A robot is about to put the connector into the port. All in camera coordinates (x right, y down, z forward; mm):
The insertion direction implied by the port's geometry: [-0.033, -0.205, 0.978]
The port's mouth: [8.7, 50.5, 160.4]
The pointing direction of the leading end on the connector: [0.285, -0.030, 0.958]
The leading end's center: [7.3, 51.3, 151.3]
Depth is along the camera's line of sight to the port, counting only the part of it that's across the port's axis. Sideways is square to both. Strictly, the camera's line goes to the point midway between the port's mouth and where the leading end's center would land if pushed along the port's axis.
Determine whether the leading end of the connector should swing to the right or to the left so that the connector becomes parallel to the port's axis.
Left
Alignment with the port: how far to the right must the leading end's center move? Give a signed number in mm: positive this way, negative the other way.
1.6
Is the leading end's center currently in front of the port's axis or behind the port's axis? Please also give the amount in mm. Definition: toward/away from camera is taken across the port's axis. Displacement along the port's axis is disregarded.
1.3 mm in front
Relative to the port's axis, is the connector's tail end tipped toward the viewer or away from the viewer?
Toward
